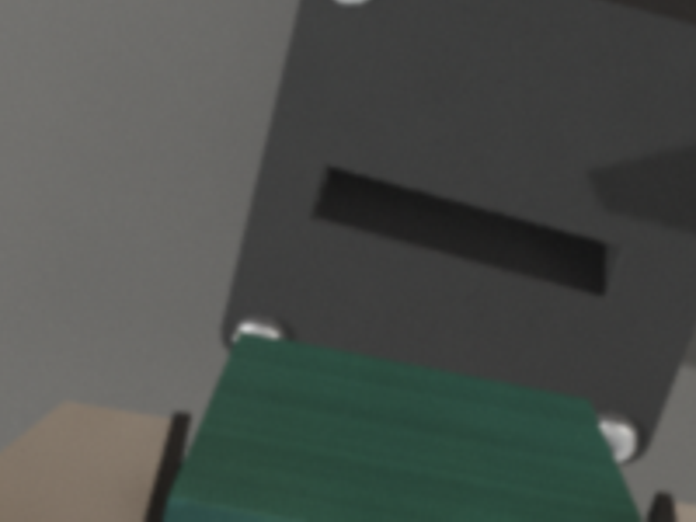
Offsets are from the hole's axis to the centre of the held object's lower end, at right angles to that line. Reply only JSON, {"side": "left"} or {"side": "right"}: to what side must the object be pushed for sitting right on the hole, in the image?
{"side": "right"}

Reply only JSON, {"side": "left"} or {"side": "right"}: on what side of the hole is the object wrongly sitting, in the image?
{"side": "left"}

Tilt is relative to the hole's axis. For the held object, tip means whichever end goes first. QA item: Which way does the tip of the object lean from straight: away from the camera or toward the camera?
The tip leans 30° away from the camera.

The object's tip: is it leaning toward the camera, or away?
away

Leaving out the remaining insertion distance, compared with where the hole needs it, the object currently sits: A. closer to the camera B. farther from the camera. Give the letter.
A

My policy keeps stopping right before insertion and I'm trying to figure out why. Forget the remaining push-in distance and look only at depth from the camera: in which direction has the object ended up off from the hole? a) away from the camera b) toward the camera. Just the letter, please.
b

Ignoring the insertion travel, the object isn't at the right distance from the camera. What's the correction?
Move it farther from the camera.

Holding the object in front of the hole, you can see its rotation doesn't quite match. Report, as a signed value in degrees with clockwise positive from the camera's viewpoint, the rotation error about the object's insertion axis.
-3 degrees

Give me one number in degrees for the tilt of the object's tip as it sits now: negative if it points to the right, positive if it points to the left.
+4°

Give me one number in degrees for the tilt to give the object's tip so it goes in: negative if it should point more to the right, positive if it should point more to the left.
-4°

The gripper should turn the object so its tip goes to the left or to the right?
So the tip goes to the right.
